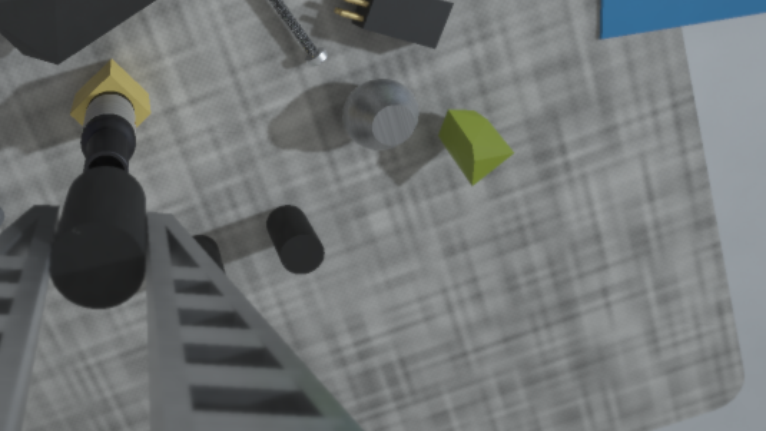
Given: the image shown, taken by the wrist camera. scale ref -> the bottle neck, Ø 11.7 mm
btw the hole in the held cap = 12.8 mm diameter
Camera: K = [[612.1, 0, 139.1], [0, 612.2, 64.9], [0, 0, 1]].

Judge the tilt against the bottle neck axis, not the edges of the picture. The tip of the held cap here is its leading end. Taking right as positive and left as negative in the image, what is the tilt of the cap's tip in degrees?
2°

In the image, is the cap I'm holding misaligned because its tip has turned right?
Yes

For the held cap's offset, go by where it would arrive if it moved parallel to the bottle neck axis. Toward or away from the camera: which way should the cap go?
Away from the camera

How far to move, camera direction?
9 mm away from the camera.

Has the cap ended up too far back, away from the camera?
No
